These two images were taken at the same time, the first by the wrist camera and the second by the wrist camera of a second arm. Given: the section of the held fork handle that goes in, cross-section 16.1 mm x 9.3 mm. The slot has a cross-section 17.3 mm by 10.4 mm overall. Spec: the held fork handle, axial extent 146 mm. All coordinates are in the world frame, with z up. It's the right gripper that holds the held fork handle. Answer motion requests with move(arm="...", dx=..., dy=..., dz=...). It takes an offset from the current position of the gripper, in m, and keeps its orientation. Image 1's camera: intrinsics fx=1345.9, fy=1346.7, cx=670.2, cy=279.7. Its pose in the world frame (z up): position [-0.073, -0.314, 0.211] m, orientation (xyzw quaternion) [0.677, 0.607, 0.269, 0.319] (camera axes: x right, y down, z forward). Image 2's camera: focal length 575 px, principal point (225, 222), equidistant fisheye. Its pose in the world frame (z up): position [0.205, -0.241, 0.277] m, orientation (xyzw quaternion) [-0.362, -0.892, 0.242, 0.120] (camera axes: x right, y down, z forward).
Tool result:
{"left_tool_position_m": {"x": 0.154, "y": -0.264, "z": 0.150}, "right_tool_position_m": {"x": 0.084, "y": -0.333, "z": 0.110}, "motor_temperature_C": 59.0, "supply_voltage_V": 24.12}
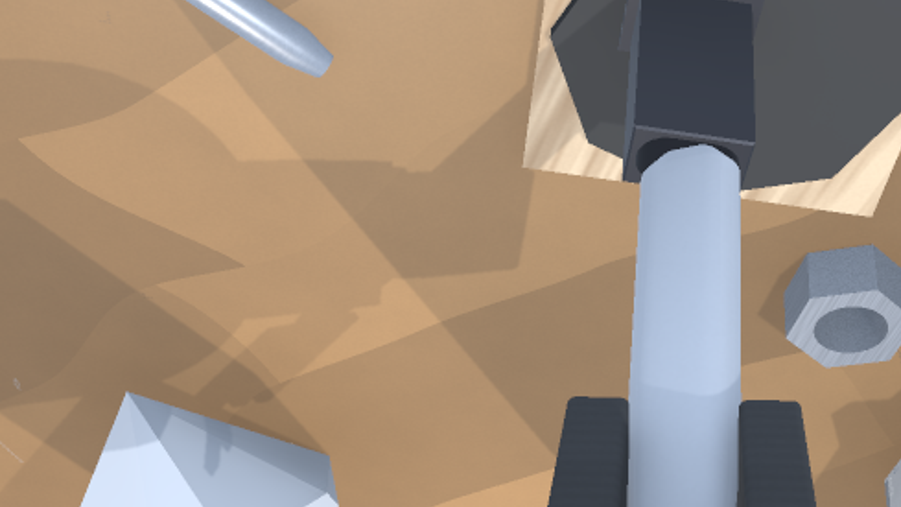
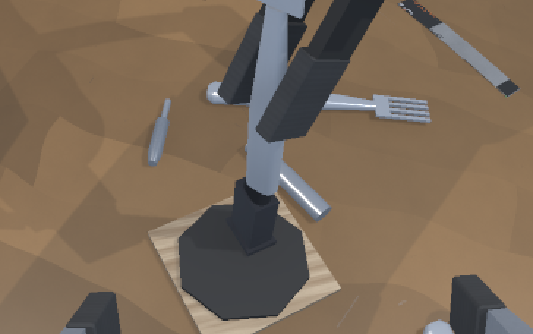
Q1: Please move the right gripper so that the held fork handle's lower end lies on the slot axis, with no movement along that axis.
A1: move(arm="right", dx=0.002, dy=-0.001, dz=0.000)
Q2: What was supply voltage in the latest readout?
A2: 24.12 V
